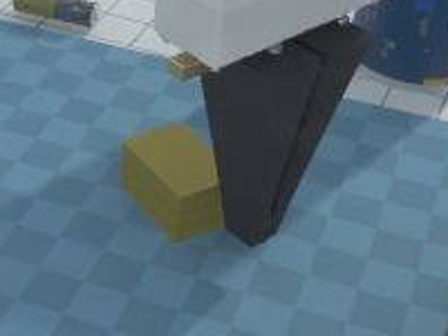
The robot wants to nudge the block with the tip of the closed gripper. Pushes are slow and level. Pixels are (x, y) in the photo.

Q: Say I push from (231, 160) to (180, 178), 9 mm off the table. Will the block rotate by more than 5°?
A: Yes.
